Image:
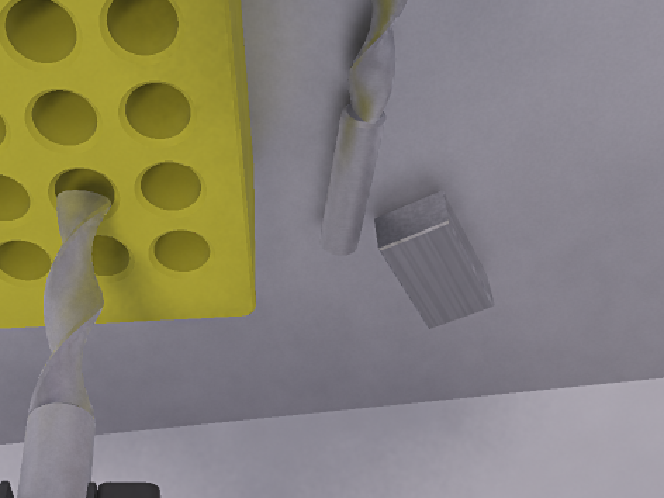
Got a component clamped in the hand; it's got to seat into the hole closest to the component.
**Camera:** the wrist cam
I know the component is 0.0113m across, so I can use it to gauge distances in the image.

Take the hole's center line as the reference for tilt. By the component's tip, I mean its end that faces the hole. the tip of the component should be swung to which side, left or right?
right

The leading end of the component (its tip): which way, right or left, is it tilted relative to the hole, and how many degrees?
Left, 3°
